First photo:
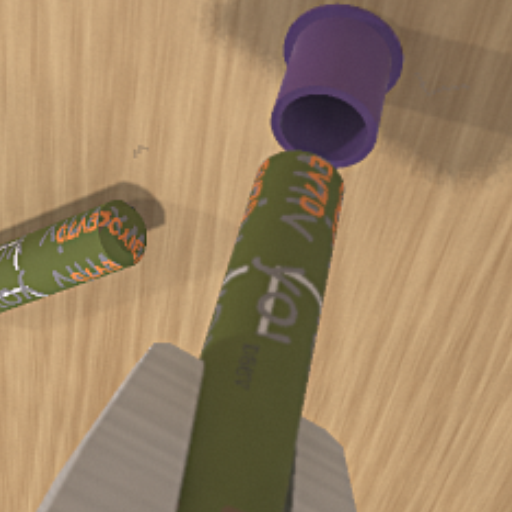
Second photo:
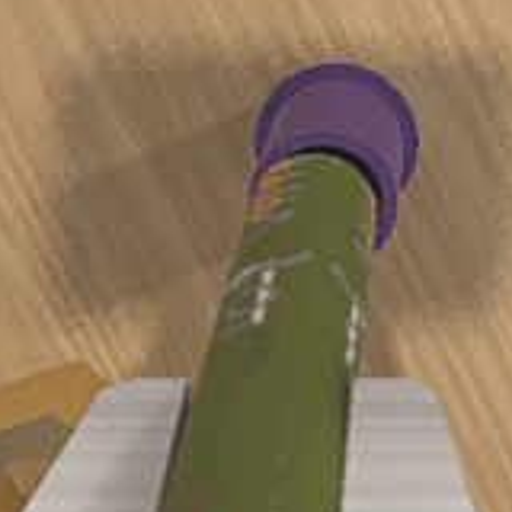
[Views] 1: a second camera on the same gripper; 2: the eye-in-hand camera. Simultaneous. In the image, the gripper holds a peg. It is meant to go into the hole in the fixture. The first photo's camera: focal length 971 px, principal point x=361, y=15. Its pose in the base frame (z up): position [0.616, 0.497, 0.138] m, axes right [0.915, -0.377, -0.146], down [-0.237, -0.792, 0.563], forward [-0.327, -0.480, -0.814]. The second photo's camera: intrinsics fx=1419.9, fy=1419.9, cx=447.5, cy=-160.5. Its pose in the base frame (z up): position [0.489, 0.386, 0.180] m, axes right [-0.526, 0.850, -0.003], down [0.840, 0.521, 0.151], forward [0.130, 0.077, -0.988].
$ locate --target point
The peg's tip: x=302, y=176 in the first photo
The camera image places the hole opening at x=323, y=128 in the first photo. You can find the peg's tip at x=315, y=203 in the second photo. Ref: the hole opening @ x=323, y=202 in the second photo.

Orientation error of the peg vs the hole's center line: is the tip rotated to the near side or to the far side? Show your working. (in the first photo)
Tip at x=302, y=176
50 mm back along its center line: x=228, y=469
If it were straight, that would be at x=217, y=479
The difference has a component of 11.7 px to the near side
At about 4.61 px/mm, that's 11.7 / 4.61 = 2.5 mm
Its rear end leans asin(2.5 / 50) = 3° that way, so its tip points to the far side
Answer: Far side
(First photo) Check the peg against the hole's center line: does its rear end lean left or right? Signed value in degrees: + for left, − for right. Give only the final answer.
-1
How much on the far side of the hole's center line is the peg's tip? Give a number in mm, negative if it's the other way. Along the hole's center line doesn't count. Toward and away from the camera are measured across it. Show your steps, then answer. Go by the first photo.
The first photo: tip at x=302, y=176, hole at x=323, y=128
The second photo: tip at x=315, y=203, hole at x=323, y=202
Let g be the gap along the axis, d the offset away from the first photo's camera, and s the offset to the right in the first photo
s ≈ -1.3 mm
In the first photo it looks 8.1 mm out along the axis: 0.68 g + 0.74 d = 8.1
In the second photo it looks 0.3 mm out along the axis: 0.4 g - 0.75 d + 0.53 s = 0.3
Solving: g = 8.4 mm, d = 3.2 mm
Answer: +3.2
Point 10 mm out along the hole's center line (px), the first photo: x=312, y=171
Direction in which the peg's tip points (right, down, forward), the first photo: [0.12, -0.53, 0.84]
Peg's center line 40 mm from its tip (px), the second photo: x=272, y=418
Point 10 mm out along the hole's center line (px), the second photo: x=315, y=239
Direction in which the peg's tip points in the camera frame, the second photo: [0.00, -0.20, 0.98]
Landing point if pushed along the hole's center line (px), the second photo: x=322, y=174
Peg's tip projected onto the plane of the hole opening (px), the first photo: x=312, y=140
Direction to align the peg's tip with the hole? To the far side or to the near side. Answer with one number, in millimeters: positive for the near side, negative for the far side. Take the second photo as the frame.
-3.4
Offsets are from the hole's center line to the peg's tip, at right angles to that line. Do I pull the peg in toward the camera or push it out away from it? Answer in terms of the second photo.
Push it out away from the camera, 3.4 mm.
